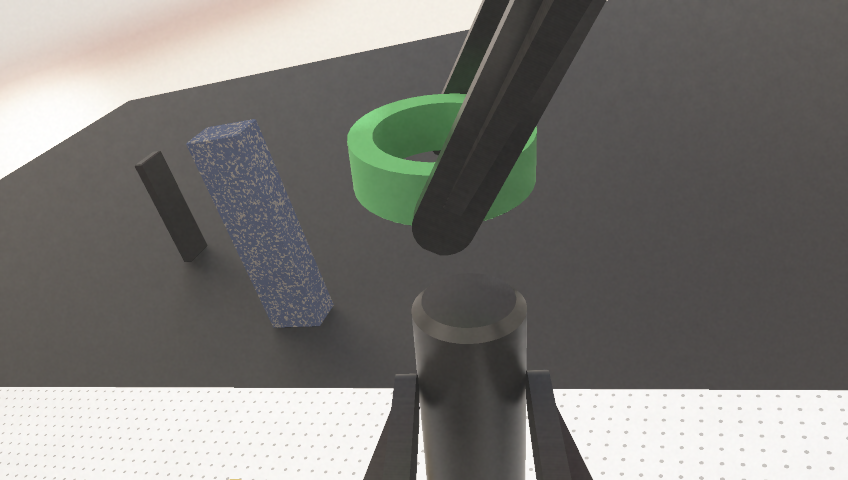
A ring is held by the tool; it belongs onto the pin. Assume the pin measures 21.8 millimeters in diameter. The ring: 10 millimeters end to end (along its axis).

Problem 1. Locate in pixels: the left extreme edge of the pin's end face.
(421, 301)

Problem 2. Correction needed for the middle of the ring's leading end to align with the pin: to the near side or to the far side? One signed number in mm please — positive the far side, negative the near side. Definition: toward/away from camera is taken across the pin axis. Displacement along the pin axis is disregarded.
-6

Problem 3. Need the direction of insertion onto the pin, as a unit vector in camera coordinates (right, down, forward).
[0.06, 0.86, 0.50]

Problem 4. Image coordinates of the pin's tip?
(468, 299)

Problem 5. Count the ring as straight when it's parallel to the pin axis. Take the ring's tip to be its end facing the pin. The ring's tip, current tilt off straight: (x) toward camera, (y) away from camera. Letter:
y

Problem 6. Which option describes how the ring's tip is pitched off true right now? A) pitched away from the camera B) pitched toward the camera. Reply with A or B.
A

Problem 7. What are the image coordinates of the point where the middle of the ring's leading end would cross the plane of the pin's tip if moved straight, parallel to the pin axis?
(450, 281)

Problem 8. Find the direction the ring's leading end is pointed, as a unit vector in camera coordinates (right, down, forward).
[0.07, 0.83, 0.55]

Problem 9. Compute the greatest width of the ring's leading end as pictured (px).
182

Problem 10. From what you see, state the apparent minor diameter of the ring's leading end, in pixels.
87

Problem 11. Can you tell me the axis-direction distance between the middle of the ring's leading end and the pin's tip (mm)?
22

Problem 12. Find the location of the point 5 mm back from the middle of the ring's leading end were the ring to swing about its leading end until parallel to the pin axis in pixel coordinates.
(442, 153)

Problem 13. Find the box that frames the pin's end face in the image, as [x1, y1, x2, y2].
[421, 273, 516, 327]

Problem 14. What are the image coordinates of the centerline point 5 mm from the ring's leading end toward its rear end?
(442, 154)

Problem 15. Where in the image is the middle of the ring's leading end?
(444, 179)
